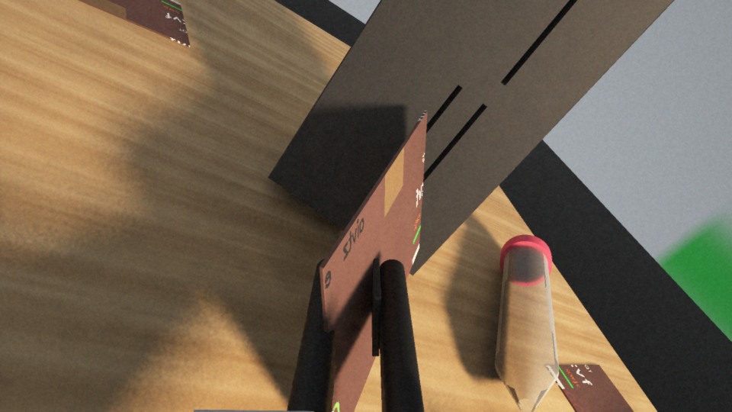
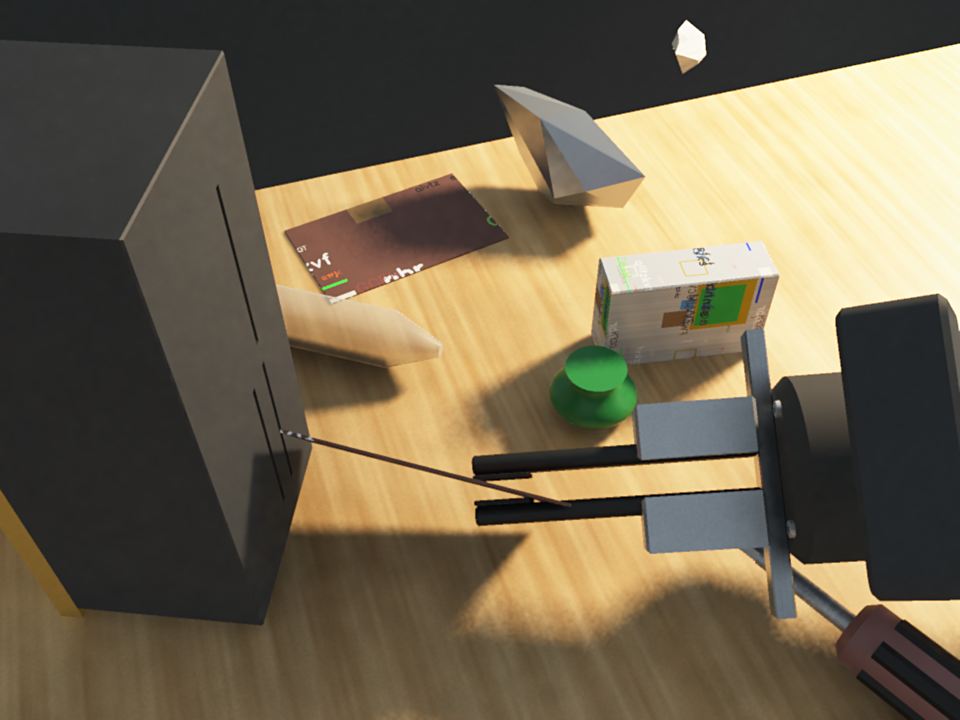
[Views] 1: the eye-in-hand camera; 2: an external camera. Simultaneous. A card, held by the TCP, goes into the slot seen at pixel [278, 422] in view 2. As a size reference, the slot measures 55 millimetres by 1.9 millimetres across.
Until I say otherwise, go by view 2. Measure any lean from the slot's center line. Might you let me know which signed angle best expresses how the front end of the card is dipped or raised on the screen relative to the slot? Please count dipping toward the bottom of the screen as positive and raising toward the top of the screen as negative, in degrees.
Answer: -10°
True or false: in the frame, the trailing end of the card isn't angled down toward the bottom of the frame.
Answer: False
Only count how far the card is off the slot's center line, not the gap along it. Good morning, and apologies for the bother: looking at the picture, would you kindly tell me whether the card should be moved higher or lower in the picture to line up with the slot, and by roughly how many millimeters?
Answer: Higher, by 3.8 mm
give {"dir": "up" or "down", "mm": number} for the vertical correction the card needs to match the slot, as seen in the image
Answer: {"dir": "up", "mm": 3.8}
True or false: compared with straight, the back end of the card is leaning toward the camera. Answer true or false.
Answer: false
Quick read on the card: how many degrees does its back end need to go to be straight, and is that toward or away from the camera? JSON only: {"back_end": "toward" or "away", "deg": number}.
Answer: {"back_end": "toward", "deg": 4}
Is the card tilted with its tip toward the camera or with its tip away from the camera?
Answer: It's tilted 4° with its tip toward the camera.
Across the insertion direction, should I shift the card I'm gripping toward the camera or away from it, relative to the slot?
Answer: I should shift it toward the camera.
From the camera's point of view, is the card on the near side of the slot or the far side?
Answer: The far side.
